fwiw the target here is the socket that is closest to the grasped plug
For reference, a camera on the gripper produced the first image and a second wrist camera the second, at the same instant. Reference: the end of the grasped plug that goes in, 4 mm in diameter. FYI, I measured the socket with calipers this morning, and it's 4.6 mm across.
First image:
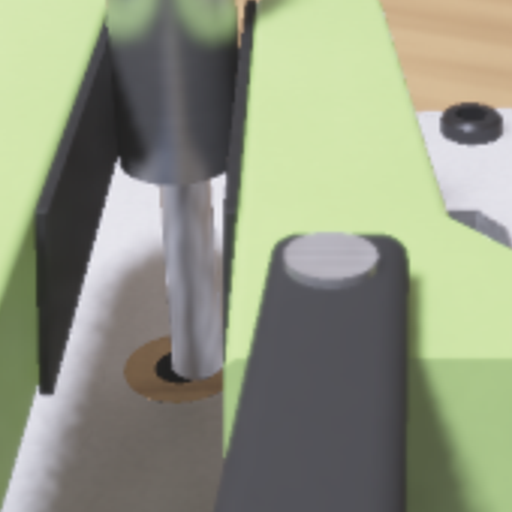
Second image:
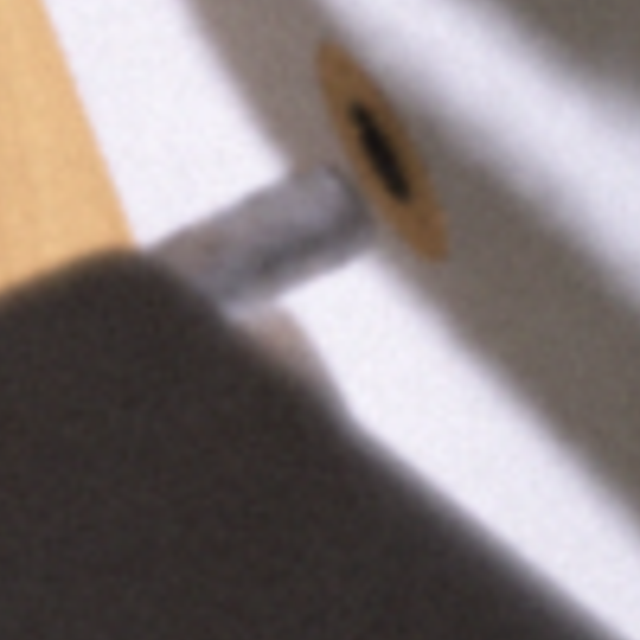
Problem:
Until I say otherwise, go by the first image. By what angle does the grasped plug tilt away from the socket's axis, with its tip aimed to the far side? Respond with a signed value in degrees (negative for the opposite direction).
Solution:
1

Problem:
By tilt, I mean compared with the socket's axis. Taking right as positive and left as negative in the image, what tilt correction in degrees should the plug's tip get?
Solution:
-2°

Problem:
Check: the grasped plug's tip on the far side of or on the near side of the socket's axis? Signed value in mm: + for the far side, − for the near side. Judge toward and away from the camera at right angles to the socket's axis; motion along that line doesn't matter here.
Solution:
-4.7
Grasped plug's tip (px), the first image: [198, 370]
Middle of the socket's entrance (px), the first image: [182, 367]
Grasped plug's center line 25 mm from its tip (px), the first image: [176, 67]
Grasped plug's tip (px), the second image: [354, 200]
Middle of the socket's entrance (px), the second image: [380, 152]
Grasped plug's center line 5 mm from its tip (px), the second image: [222, 266]
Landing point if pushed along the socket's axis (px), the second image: [427, 167]
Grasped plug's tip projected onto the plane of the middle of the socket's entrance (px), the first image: [200, 401]

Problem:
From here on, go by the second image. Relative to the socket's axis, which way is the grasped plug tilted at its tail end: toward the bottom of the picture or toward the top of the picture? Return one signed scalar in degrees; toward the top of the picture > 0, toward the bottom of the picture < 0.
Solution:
-2
